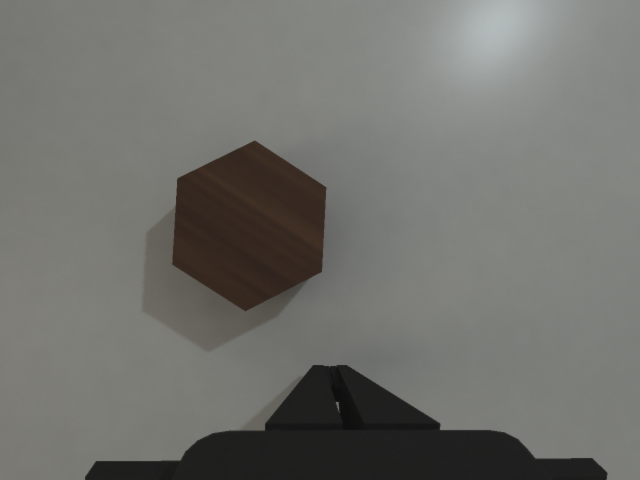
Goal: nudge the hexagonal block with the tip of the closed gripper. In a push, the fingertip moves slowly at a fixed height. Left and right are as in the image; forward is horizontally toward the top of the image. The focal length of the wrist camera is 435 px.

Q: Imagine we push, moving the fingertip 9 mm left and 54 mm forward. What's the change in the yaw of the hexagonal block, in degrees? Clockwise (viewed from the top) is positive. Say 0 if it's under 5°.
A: -27
